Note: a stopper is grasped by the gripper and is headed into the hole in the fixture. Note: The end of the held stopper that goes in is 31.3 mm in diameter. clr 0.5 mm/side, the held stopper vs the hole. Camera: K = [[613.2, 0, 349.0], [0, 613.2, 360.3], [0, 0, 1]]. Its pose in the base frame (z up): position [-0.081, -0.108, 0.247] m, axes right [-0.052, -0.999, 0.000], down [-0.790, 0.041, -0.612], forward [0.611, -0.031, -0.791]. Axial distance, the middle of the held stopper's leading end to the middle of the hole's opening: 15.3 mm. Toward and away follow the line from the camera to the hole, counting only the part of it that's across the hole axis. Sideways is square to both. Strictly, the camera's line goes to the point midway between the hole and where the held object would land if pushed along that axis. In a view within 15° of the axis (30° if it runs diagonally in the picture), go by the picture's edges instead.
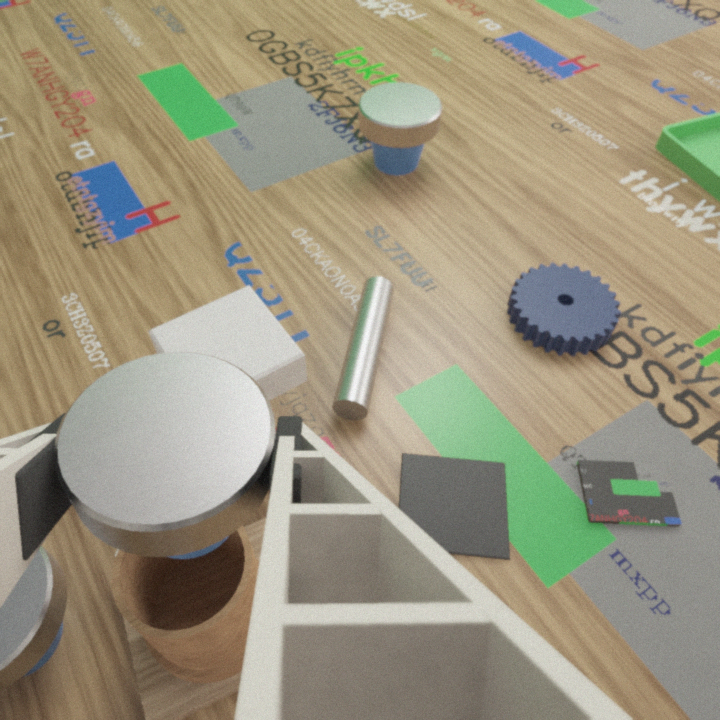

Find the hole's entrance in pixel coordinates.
[182, 564]
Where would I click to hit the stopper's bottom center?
[189, 510]
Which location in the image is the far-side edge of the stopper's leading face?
[168, 474]
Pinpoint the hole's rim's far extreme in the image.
[156, 516]
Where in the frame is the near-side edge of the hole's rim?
[211, 618]
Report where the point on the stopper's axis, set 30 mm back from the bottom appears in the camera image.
[171, 444]
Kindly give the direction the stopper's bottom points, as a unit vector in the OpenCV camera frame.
[-0.07, 0.65, 0.75]
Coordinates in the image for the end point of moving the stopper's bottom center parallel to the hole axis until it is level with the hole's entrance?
[201, 534]
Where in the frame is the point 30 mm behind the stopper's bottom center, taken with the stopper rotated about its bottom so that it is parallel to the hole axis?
[159, 451]
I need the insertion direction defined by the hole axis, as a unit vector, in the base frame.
[0.00, 0.00, -1.00]
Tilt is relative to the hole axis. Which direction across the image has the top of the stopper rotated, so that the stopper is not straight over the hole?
Right
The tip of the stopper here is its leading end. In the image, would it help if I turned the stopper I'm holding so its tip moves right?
Yes
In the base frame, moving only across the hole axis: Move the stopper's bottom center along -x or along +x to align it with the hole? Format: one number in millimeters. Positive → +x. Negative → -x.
-8
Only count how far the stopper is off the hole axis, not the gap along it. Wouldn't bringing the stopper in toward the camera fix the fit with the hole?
Yes
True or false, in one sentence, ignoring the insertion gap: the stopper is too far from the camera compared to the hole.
True, it is too far from the camera.
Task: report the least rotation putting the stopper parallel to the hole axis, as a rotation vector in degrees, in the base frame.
[-4, -3, 0]
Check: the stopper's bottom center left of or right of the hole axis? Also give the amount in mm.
right, 8 mm
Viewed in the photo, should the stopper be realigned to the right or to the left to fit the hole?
Left
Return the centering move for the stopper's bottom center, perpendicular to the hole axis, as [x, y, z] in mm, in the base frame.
[-7.9, 4.0, 0.0]
